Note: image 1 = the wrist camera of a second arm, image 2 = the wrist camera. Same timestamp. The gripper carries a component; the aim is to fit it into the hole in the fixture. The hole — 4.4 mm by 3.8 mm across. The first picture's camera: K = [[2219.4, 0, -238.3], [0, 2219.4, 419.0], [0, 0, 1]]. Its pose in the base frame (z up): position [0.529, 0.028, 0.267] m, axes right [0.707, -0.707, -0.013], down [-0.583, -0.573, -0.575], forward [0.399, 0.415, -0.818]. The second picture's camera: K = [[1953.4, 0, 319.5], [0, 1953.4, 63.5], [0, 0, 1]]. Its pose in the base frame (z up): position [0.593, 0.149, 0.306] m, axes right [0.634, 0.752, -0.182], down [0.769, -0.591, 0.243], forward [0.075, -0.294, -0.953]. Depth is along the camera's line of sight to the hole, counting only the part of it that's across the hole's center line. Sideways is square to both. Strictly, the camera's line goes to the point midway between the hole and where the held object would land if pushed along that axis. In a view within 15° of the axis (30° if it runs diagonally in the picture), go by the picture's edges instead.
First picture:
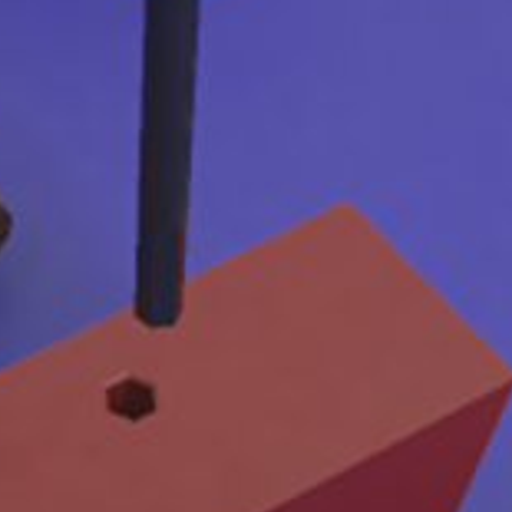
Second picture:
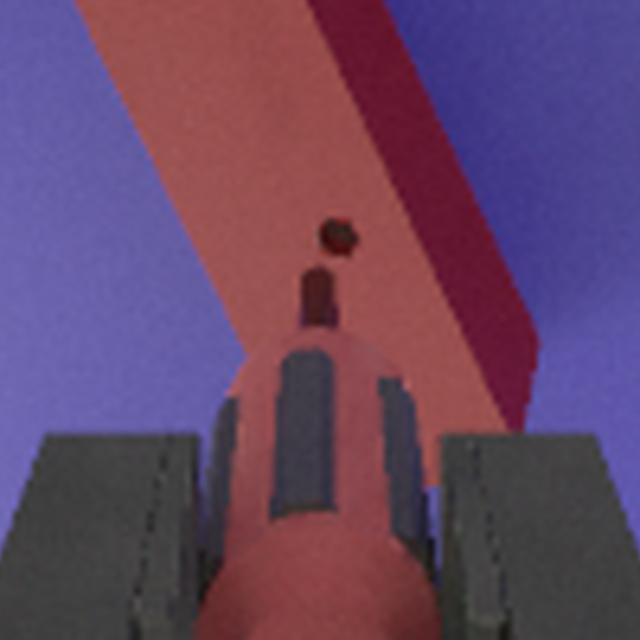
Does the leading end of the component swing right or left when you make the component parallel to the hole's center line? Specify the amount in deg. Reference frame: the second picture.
right, 8°

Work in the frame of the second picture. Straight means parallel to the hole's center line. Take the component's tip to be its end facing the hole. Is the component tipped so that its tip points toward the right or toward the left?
Its tip points toward the left.

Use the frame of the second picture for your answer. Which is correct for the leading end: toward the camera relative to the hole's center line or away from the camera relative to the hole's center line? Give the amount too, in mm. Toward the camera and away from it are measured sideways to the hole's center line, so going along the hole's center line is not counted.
away, 1 mm

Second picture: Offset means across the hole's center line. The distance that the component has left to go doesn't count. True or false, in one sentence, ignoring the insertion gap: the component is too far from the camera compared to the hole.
True, it is too far from the camera.

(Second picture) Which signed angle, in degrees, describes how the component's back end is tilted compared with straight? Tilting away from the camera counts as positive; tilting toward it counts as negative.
-8°

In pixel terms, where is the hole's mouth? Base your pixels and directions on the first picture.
(131, 396)

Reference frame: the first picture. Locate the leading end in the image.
(158, 315)

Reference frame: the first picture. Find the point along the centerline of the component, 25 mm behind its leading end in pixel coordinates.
(170, 47)

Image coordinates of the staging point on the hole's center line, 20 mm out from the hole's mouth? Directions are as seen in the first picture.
(164, 237)

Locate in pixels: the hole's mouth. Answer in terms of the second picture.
(337, 238)

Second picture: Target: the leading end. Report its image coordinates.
(319, 282)

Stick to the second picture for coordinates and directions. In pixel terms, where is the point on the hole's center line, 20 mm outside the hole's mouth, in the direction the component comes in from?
(299, 310)

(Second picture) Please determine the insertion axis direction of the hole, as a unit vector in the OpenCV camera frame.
[0.18, -0.24, 0.95]

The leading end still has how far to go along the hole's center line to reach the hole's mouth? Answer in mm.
11 mm

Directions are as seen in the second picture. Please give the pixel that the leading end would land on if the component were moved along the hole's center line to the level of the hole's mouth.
(338, 246)

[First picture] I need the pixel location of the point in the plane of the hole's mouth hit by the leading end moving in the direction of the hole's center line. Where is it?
(140, 395)
